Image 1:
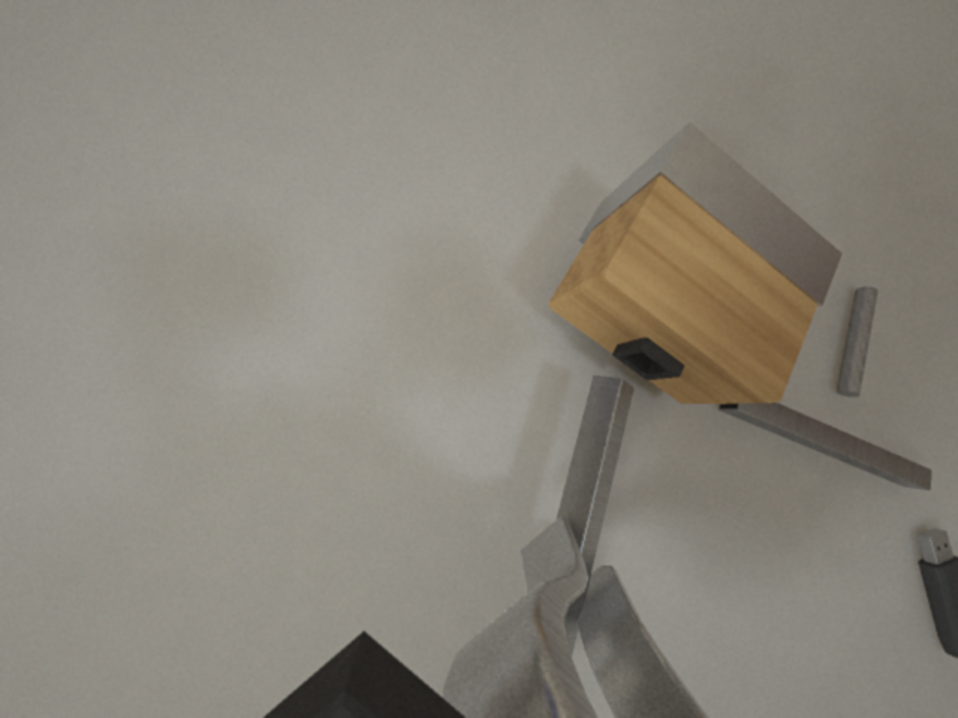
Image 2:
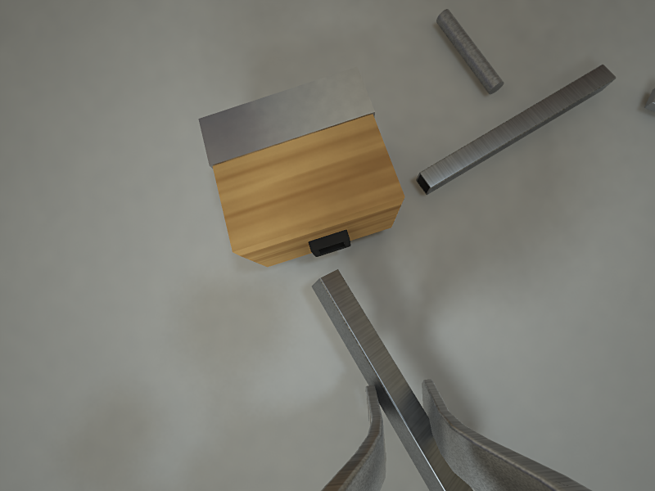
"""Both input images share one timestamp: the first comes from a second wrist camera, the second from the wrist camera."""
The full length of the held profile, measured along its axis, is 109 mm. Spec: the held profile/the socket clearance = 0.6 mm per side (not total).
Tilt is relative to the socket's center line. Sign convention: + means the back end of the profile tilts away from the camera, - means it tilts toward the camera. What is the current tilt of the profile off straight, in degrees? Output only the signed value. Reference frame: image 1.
+6.5
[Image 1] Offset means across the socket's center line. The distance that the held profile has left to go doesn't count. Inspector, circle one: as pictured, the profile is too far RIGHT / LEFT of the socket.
Left
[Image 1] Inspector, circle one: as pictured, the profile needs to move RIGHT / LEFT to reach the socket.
Right
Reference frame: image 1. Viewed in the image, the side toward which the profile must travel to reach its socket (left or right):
Right
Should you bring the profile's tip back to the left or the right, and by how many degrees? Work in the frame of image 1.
The right, 12.4°
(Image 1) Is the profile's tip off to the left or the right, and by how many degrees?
The left, 12.4°
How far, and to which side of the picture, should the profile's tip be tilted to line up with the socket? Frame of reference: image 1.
12.4° to the right
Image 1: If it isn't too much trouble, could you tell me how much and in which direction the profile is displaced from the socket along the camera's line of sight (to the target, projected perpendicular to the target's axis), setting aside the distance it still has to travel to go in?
2.9 mm toward the camera
